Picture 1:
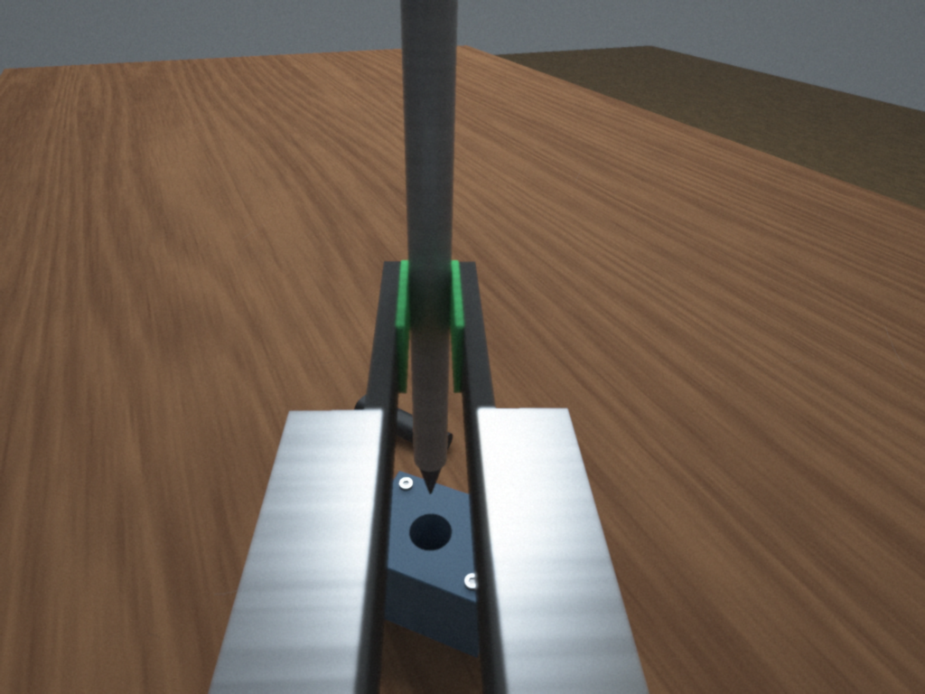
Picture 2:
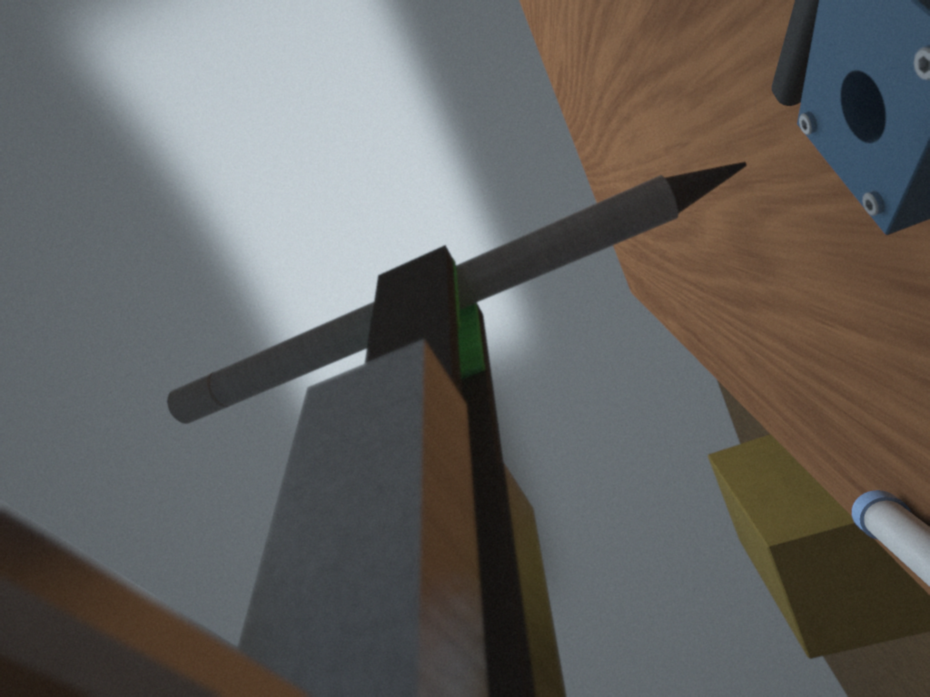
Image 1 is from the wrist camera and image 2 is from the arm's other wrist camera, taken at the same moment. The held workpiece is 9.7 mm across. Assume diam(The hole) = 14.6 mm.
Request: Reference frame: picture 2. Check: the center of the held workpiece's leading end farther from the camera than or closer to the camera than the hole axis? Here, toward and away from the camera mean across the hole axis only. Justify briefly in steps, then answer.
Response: Picture 2: leading end at (745, 163), hole at (862, 107)
Picture 1: leading end at (430, 493), hole at (430, 531)
Let g be the gap along the axis, d the offset away from picture 2's camera, and s the offset downward in picture 2
s ≈ 1.1 mm
In picture 2 it looks 20.2 mm out along the axis: 0.89 g + 0.45 d = 20.2
In picture 1 it looks 0.0 mm across the axis (right is positive): -0.48 d - 0.87 s = 0.0
Solving: g = 23.7 mm, d = -2.0 mm
So: Closer
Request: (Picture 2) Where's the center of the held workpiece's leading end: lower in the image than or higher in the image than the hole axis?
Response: Lower
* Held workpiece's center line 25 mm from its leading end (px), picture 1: (430, 436)
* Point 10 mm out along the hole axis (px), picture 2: (809, 130)
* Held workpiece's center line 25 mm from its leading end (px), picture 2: (626, 215)
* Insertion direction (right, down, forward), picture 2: [0.91, -0.36, -0.22]
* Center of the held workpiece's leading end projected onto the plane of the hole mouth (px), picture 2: (869, 110)
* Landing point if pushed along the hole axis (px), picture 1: (430, 537)
